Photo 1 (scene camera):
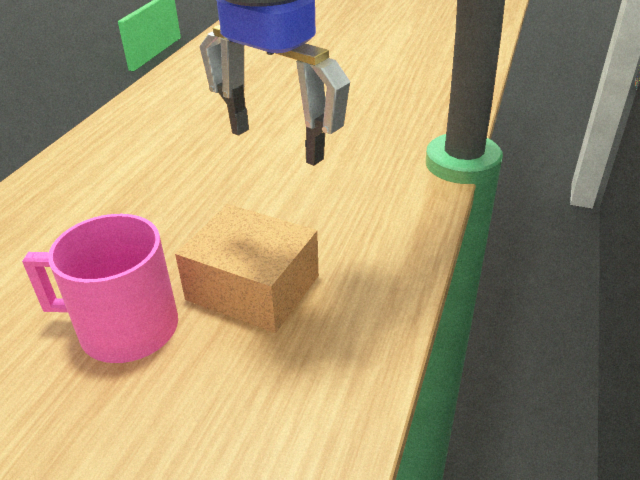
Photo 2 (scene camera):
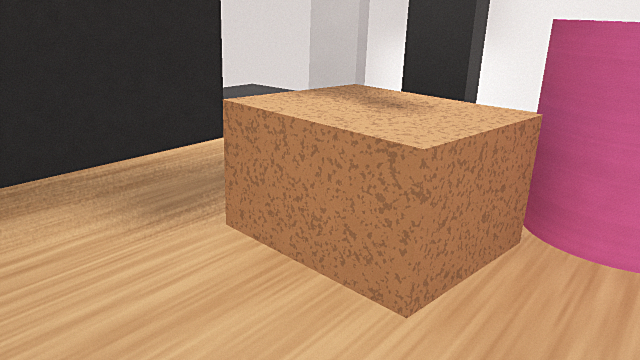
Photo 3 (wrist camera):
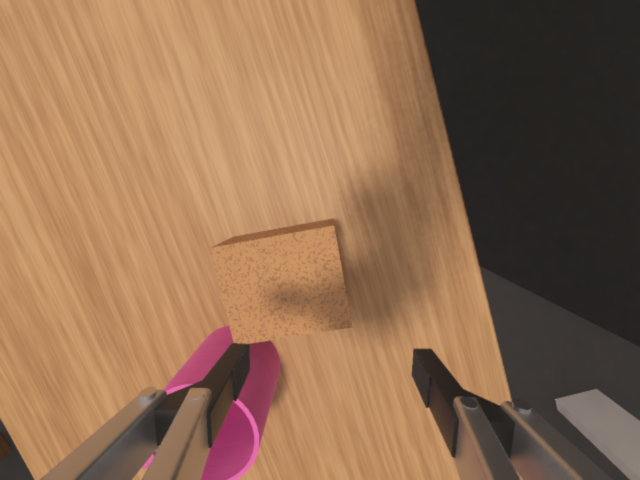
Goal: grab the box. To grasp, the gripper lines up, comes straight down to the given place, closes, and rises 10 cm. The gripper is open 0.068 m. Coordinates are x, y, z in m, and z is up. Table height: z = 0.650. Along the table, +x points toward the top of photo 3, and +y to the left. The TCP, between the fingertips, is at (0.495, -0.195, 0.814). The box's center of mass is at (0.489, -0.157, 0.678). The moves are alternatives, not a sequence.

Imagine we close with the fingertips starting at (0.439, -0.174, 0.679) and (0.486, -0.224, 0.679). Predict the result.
It slips out as the fingers close.

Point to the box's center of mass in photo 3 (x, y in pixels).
(287, 277)

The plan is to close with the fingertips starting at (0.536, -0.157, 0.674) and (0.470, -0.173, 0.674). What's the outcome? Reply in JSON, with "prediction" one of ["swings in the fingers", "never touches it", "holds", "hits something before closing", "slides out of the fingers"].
{"prediction": "hits something before closing"}

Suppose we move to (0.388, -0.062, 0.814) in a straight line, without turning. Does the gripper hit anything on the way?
No.

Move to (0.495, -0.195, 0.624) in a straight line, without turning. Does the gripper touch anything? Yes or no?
Yes

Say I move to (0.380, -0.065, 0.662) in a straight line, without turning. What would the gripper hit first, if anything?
The mug

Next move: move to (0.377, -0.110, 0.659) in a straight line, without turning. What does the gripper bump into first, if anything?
The mug
